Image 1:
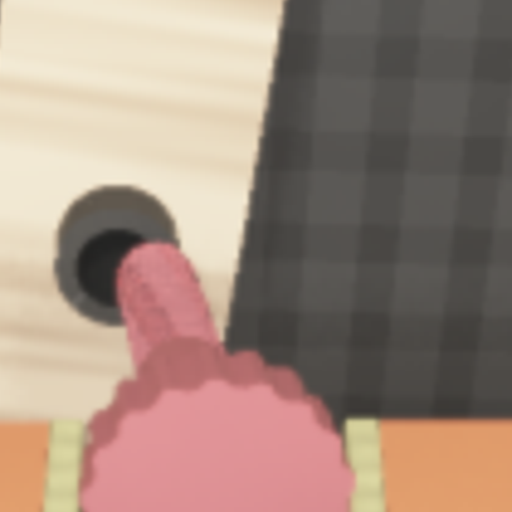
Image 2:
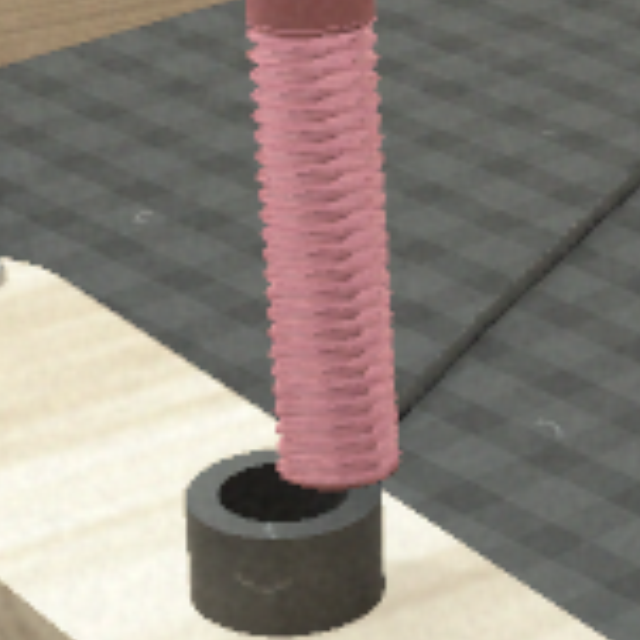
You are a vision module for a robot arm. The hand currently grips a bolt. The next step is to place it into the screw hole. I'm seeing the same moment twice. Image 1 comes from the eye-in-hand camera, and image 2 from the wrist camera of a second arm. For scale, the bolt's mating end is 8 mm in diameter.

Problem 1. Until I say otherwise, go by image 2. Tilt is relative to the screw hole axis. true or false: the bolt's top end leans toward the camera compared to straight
false
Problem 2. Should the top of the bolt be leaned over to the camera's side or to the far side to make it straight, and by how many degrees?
To the camera's side, 6 degrees.
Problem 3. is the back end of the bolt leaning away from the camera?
yes
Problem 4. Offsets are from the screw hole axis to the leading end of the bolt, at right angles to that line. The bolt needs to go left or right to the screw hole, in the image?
Left
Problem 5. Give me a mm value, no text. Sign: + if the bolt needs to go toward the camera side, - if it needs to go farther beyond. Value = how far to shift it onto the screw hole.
2
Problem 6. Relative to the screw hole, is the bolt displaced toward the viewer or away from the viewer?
Away from the viewer
